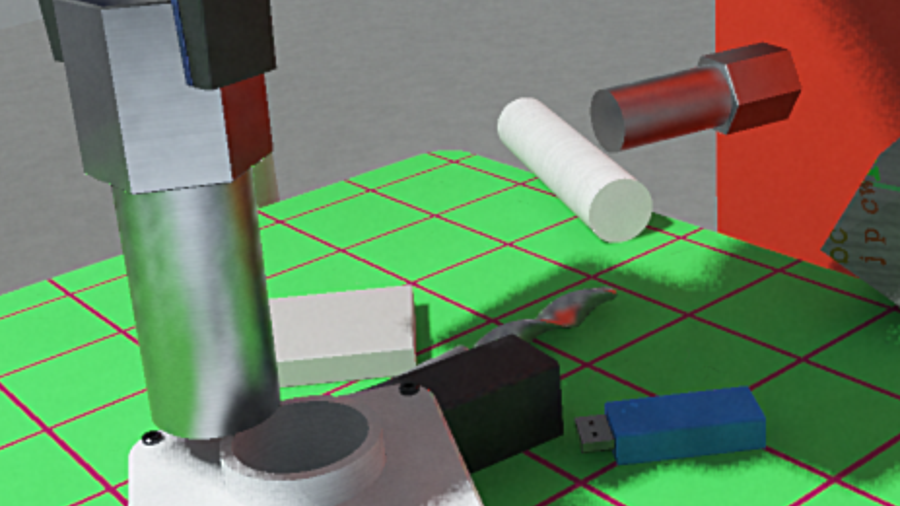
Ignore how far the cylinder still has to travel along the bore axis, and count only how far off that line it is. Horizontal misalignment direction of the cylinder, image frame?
left

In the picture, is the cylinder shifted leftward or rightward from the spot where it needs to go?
It's shifted leftward.

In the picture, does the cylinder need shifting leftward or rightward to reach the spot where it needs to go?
It needs shifting rightward.

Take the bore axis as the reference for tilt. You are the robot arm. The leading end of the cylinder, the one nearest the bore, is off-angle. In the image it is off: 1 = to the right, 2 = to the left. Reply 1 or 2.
2

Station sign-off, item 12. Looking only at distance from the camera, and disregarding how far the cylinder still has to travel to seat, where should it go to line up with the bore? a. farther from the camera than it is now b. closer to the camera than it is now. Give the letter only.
b

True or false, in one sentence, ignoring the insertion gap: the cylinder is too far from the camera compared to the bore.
True, it is too far from the camera.

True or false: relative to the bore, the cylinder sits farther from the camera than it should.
True
